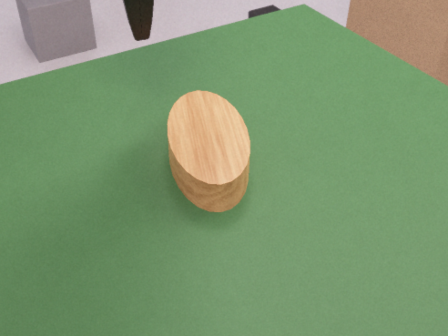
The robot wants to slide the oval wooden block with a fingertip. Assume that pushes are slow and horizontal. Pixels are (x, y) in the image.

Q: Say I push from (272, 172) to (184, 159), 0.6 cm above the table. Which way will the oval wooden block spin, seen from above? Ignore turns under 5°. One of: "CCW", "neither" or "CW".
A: CW
